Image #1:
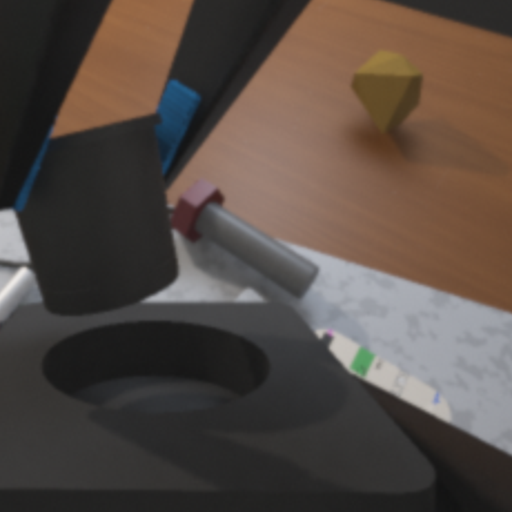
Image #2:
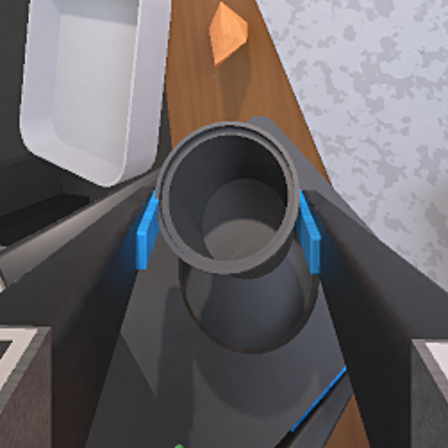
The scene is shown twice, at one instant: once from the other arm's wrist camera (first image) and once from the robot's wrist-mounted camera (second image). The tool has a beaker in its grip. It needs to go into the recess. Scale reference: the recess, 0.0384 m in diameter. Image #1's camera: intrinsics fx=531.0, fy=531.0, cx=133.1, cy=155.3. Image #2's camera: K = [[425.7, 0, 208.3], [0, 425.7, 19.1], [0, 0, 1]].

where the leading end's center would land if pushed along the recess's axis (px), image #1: (113, 345)
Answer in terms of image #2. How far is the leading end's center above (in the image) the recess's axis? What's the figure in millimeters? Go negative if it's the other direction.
9
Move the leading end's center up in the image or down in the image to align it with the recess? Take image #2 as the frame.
down
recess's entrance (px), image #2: (248, 265)
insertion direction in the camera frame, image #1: [0.01, 1.00, 0.01]
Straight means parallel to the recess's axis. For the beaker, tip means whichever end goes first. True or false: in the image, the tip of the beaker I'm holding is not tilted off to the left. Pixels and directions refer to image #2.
True
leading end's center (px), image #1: (112, 286)
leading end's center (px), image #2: (245, 224)
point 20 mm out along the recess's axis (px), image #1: (153, 240)
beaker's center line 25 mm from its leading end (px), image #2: (228, 194)
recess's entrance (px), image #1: (154, 356)
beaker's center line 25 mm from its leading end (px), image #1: (79, 152)
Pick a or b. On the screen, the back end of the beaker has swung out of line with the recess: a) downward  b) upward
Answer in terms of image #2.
b
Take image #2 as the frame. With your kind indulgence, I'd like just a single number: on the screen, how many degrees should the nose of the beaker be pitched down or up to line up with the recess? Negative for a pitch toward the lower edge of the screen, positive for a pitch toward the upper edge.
+7.5°
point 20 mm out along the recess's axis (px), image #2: (251, 262)
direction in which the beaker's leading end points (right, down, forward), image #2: [0.22, 0.62, 0.75]
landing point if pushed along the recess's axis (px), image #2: (244, 228)
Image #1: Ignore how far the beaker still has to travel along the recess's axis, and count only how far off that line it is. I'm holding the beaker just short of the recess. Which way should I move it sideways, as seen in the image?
Right.
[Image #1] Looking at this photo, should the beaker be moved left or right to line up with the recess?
It should be moved right.
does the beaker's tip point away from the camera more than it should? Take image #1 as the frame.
yes
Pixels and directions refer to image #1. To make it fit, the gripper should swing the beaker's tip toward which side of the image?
Left
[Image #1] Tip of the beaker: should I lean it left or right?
Left.
